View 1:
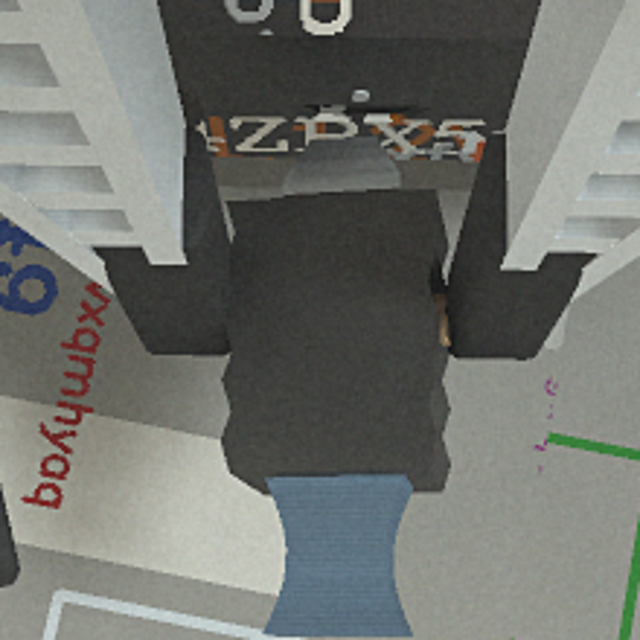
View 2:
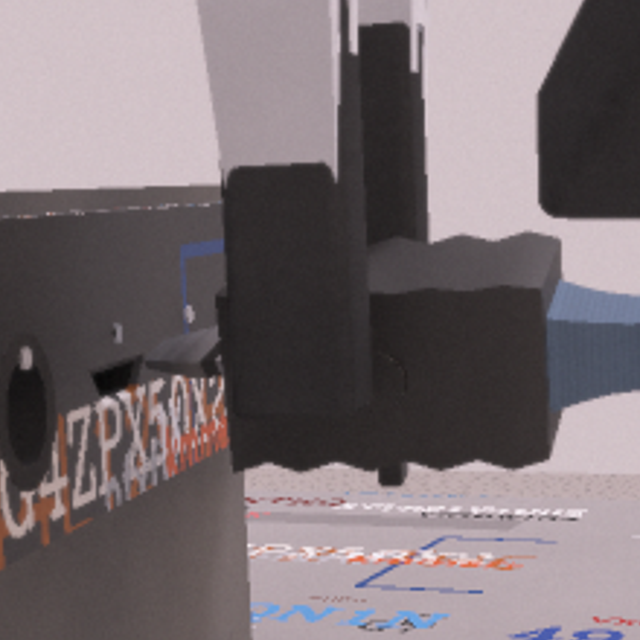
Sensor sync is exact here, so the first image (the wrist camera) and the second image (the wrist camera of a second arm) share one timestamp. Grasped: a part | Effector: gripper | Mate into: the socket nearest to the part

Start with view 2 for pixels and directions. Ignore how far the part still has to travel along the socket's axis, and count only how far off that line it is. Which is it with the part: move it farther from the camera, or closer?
Move it farther from the camera, 2.1 mm.

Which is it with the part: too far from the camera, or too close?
Too close to the camera, 2.1 mm.

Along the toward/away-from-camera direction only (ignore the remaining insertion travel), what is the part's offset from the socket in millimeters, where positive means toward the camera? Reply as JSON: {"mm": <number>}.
{"mm": 2.1}

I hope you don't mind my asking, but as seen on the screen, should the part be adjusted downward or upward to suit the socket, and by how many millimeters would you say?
Downward, 2.4 mm
